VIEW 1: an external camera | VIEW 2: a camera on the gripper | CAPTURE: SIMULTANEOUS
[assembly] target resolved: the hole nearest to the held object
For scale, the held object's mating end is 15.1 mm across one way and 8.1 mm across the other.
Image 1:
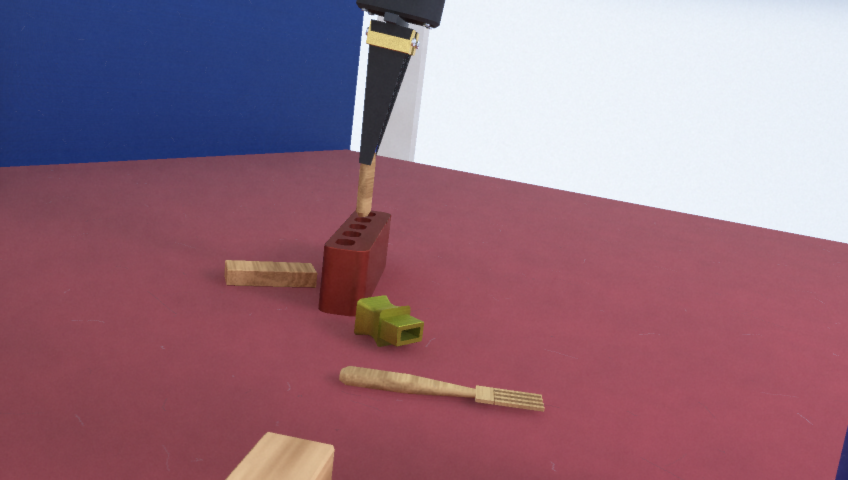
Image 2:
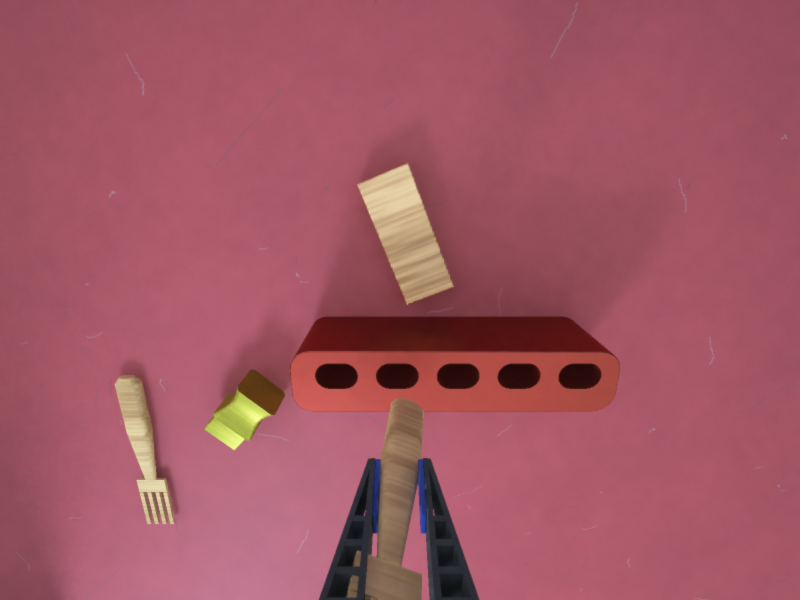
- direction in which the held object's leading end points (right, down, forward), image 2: [0.08, -0.30, 0.95]
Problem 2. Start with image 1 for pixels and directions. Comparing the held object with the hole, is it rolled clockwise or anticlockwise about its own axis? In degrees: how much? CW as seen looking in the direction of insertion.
21° clockwise
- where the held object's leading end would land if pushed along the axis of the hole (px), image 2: (407, 388)
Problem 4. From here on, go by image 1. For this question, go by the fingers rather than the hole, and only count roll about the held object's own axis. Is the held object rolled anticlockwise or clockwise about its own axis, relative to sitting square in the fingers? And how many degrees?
21° clockwise
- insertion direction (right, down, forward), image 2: [0.00, -0.30, 0.95]
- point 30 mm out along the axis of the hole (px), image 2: (396, 412)
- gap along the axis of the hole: 0.0144 m
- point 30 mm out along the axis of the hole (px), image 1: (355, 195)
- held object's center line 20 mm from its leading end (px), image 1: (365, 190)
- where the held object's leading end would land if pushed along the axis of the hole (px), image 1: (361, 233)
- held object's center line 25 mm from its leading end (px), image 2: (403, 439)
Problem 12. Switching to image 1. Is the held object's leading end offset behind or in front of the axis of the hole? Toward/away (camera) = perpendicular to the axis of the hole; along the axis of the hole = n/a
behind
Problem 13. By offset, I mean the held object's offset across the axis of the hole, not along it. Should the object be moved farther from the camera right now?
No
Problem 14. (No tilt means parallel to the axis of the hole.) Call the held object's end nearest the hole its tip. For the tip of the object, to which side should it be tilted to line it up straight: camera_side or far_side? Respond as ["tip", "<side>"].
["tip", "camera_side"]
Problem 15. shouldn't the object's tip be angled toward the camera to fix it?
yes
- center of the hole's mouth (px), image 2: (397, 376)
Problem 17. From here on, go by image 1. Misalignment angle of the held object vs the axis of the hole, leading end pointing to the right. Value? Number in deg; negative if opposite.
1
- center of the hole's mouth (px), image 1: (351, 234)
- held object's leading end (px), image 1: (363, 215)
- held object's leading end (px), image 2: (407, 404)
